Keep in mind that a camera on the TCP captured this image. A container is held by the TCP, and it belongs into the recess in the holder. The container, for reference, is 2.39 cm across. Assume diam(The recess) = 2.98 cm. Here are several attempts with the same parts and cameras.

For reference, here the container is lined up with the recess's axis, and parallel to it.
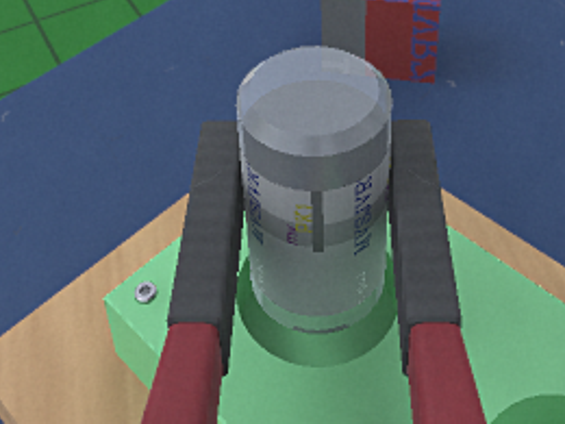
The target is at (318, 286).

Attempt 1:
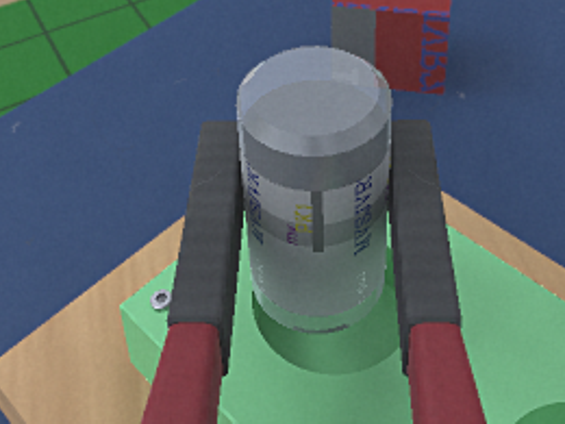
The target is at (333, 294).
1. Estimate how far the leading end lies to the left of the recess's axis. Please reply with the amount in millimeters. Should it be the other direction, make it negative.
+3
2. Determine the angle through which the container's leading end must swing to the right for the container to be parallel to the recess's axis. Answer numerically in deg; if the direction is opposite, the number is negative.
0.0
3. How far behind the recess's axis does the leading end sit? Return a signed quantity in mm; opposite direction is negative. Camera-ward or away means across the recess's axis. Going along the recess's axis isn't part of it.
0

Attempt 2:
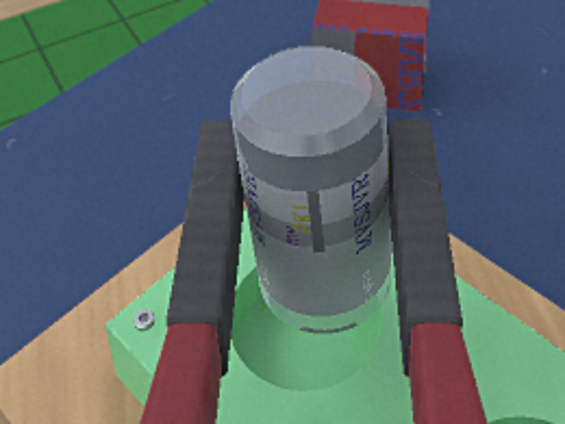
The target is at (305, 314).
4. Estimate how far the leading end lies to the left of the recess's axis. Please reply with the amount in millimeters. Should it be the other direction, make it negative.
-4
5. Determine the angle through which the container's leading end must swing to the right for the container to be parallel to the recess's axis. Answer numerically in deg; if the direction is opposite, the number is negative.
-3.3
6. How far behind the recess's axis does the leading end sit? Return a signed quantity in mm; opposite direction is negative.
-4

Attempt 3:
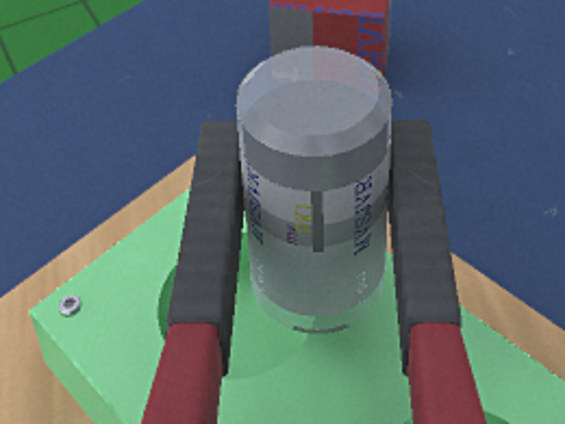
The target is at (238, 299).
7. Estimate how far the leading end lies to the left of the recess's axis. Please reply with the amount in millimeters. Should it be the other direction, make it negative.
-15
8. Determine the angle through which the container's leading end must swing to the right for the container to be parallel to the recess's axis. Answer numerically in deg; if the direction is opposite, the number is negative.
0.0
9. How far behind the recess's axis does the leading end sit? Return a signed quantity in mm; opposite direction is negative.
-3

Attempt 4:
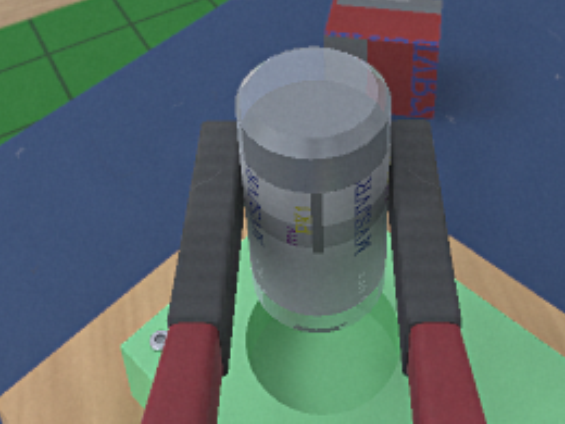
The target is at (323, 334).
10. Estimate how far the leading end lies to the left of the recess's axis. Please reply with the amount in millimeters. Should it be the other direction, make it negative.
0
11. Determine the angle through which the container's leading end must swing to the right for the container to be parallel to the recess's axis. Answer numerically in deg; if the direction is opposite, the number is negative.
-0.2
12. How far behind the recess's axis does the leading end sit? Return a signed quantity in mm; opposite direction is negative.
0

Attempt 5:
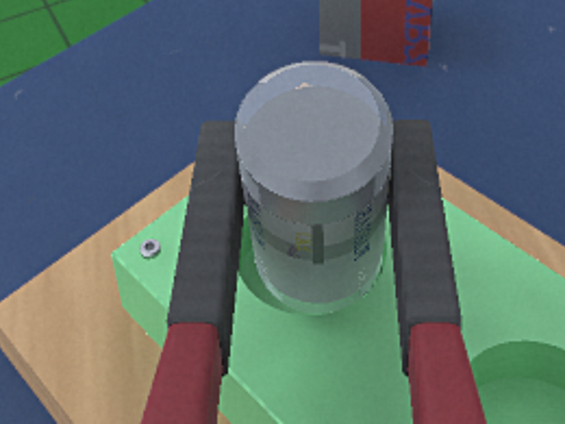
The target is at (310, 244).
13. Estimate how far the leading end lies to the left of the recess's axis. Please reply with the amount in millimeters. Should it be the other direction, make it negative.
-2
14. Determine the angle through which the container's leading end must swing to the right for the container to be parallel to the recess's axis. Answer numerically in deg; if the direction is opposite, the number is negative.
-0.6
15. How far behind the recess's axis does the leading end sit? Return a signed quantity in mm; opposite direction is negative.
-5

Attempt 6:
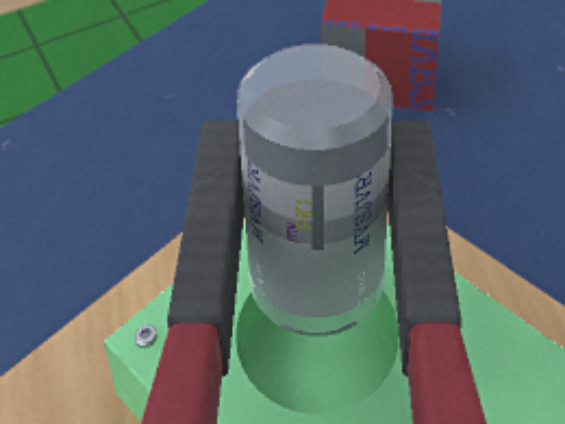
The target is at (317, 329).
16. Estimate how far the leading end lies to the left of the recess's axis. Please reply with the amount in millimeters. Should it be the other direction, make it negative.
0
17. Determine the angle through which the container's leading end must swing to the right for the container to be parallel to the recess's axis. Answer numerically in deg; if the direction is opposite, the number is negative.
+0.5
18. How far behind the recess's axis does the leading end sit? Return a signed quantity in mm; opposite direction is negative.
+2

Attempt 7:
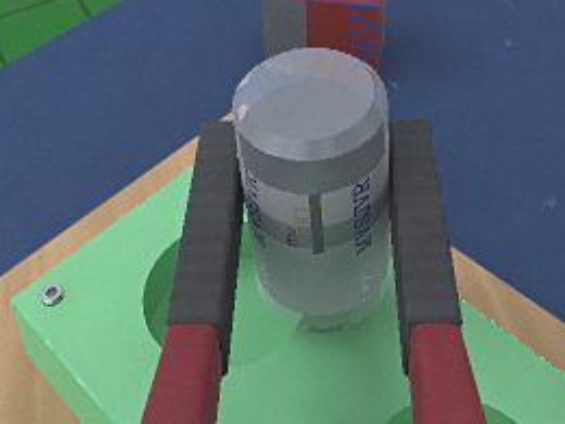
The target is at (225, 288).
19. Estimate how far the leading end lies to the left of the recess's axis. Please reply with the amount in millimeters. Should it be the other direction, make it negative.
-18
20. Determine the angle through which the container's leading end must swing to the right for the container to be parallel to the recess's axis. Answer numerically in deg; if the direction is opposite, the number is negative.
-2.3
